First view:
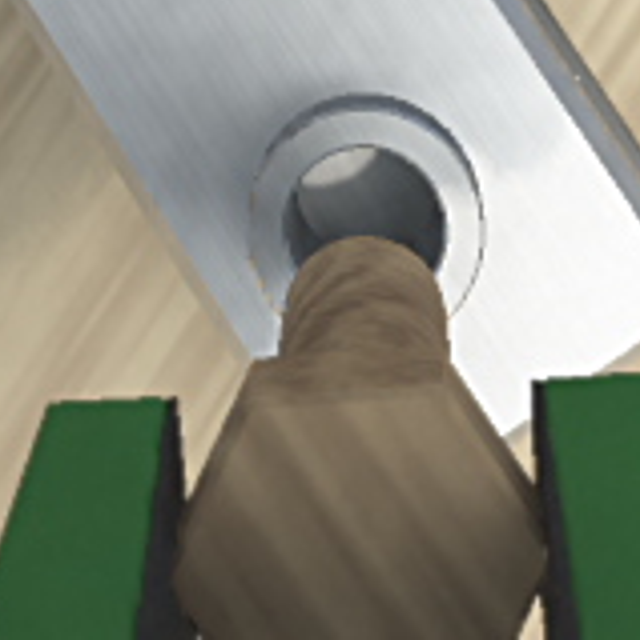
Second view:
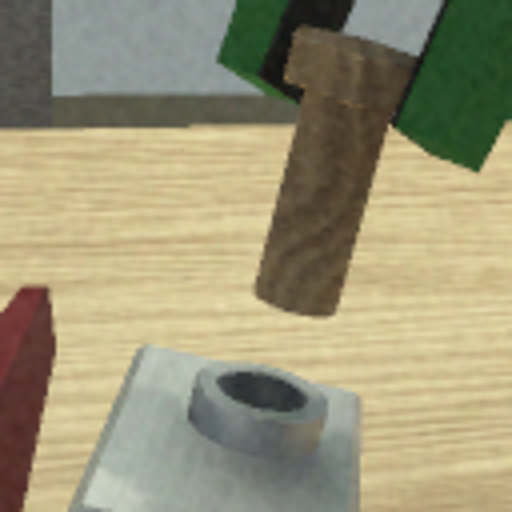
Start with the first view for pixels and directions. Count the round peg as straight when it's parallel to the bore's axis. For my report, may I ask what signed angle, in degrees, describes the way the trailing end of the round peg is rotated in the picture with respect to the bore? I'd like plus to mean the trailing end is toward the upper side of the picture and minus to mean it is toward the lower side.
-3.2°

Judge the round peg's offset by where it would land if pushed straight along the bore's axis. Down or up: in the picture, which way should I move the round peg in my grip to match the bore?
up
